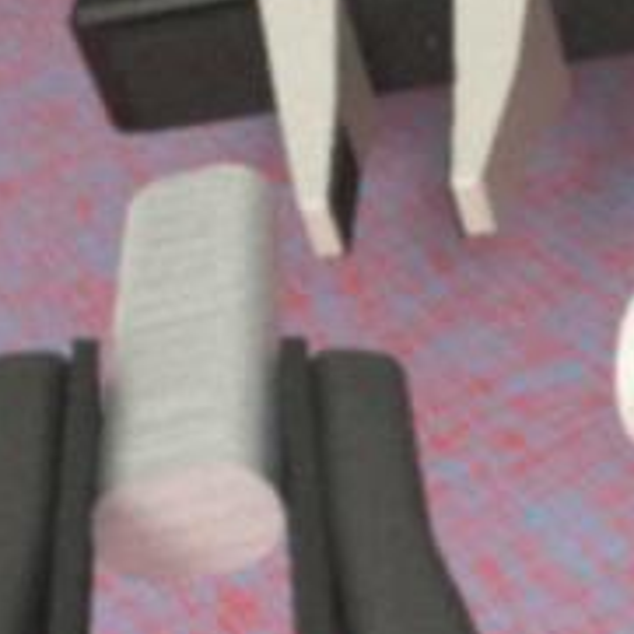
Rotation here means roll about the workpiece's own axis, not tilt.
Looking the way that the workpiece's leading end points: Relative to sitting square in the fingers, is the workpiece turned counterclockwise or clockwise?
Counterclockwise
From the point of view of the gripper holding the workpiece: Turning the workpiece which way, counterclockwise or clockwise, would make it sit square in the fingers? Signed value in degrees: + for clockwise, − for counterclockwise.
+17
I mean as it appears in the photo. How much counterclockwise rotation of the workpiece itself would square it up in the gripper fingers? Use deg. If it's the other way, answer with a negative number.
-17
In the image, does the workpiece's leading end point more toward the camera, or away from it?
Away
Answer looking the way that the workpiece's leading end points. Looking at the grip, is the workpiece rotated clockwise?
No
